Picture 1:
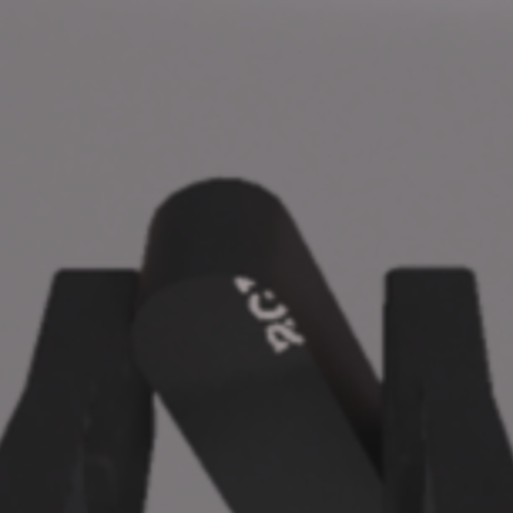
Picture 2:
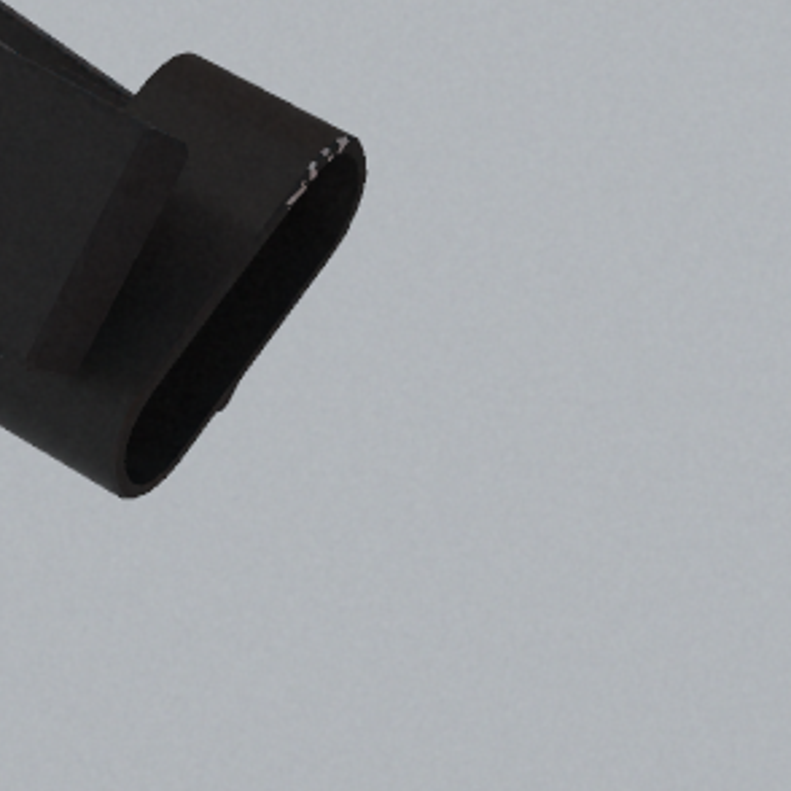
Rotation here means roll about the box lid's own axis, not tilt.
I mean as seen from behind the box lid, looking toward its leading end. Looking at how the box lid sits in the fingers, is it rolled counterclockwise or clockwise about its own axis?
Counterclockwise

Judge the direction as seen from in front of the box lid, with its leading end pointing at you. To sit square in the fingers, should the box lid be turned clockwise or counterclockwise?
Counterclockwise

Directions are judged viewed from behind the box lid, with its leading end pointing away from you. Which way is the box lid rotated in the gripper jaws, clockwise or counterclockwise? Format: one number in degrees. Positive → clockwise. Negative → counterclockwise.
-24
